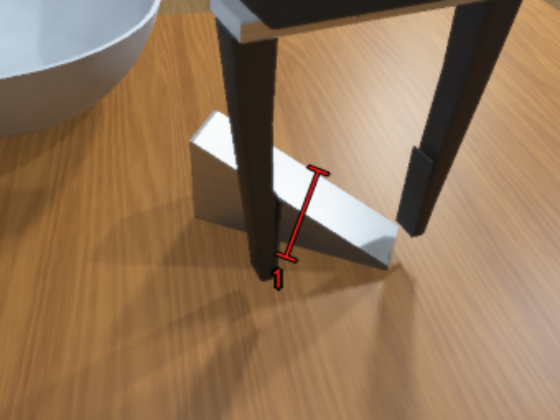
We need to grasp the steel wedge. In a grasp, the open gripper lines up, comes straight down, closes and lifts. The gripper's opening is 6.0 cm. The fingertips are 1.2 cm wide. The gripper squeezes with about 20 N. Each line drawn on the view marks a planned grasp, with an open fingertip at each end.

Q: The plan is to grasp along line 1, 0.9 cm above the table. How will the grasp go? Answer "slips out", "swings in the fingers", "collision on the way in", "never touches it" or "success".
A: success
